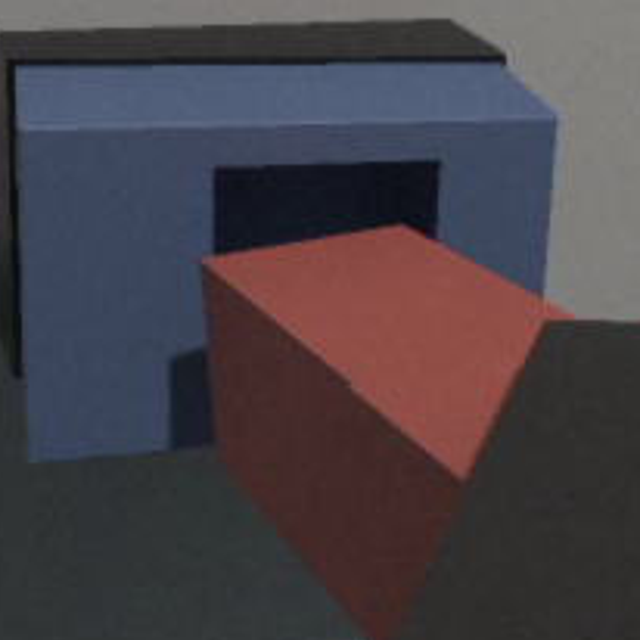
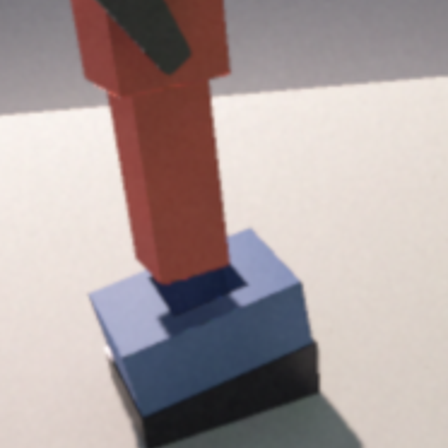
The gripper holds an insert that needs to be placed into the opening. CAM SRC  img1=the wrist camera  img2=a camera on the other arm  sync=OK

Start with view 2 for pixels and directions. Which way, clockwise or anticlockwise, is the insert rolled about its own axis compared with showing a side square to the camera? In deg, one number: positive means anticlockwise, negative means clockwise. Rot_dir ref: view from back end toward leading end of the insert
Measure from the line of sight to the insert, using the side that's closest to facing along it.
19
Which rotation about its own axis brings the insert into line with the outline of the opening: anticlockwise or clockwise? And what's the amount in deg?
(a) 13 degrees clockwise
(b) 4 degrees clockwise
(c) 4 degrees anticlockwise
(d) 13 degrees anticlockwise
b
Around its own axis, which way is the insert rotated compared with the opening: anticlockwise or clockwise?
Anticlockwise
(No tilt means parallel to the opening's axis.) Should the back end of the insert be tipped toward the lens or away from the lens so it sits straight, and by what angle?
Toward the lens, 9°
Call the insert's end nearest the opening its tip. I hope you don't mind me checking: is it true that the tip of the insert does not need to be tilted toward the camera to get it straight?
Yes
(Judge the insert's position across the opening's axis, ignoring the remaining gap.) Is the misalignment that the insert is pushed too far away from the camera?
No
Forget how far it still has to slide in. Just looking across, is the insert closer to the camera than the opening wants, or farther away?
closer
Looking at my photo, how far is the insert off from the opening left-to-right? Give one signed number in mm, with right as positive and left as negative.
-3.7 mm
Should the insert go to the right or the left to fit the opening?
It should go to the right.
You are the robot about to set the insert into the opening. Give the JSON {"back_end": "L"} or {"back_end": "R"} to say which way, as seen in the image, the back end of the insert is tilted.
{"back_end": "R"}
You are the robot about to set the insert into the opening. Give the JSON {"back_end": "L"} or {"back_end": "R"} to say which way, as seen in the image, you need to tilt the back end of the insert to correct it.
{"back_end": "L"}
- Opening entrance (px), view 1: (326, 269)
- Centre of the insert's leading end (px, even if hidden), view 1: (308, 339)
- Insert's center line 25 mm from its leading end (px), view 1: (377, 394)
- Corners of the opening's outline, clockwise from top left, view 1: (213, 167), (440, 159), (429, 362), (210, 380)
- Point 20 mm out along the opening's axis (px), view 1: (355, 325)
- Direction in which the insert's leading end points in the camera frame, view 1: [-0.51, -0.15, 0.85]
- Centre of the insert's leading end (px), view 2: (182, 264)
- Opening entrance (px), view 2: (197, 281)
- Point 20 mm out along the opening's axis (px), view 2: (185, 239)
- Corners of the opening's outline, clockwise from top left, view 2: (147, 277), (218, 248), (249, 285), (173, 317)
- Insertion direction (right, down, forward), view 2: [0.21, 0.76, 0.62]
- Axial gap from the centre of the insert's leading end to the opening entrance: 13.3 mm
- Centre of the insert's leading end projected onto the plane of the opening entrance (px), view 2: (190, 291)
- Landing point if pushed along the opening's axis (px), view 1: (292, 301)
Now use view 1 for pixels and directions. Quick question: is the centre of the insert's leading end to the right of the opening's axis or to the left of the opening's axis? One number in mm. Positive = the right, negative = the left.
-6.2
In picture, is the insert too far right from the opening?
No
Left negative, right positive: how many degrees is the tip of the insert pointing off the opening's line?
-11°
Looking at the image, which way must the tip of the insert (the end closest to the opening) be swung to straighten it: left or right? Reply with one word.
right
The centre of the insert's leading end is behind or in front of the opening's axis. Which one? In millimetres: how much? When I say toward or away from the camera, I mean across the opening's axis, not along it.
2.3 mm behind
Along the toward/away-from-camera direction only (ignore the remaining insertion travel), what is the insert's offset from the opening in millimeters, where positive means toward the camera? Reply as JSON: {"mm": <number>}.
{"mm": -2.3}
